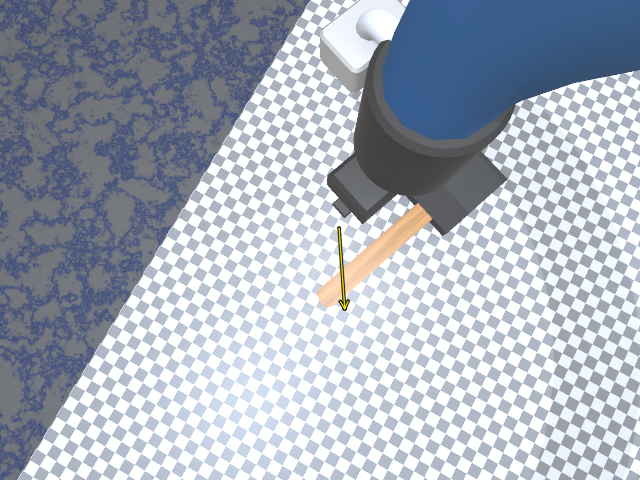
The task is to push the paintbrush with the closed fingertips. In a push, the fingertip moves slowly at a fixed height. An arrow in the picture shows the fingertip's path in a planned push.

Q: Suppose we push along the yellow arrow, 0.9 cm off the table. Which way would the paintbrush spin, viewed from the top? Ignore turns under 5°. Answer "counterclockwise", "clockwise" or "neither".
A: counterclockwise

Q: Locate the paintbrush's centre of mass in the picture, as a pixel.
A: (423, 212)
